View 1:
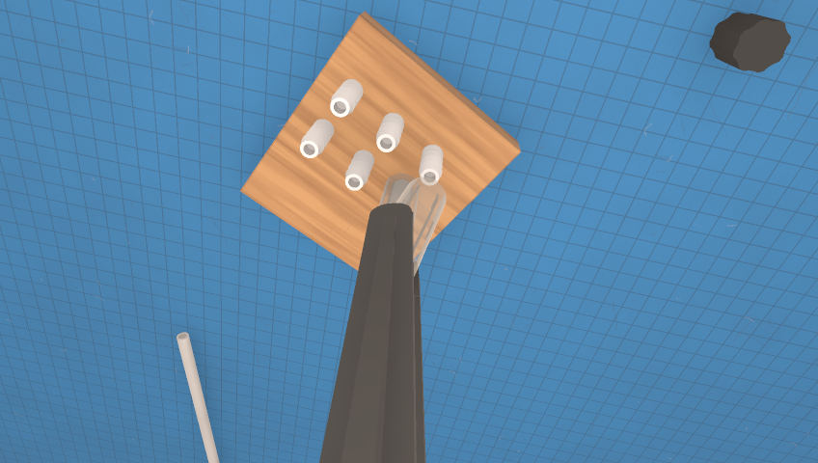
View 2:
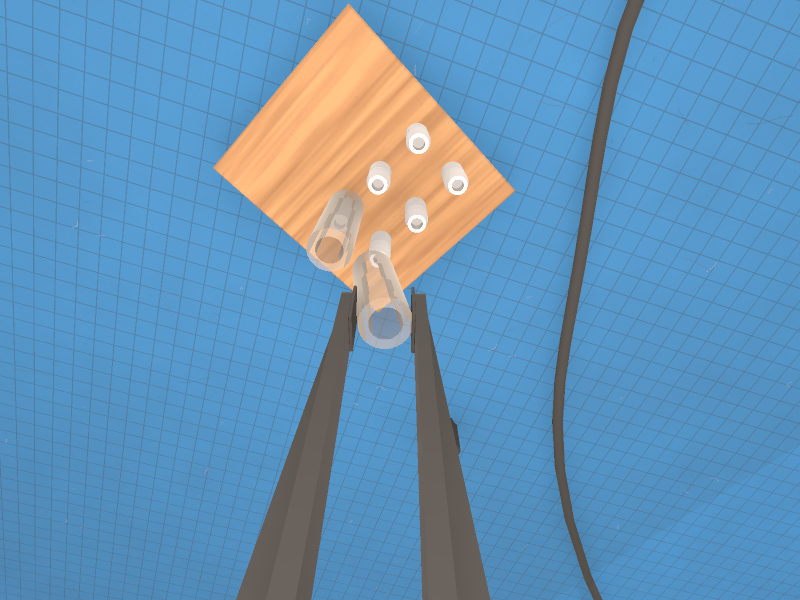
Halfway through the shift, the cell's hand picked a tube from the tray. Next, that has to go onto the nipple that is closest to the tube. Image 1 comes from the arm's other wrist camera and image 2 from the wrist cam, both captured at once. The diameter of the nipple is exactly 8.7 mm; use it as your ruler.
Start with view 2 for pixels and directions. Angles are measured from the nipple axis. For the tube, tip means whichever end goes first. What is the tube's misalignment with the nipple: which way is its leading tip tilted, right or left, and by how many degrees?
Left, 6 degrees
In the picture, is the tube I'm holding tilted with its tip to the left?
Yes
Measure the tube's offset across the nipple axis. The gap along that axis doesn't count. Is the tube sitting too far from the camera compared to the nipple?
No
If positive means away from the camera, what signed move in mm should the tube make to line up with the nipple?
+1 mm
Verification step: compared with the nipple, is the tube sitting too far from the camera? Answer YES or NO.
NO
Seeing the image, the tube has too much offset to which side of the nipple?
The left
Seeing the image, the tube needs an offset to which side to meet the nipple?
The right
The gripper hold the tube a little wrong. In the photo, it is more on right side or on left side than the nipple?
Left side
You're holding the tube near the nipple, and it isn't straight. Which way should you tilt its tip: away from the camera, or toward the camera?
toward
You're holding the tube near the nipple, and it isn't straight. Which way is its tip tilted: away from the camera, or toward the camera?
away
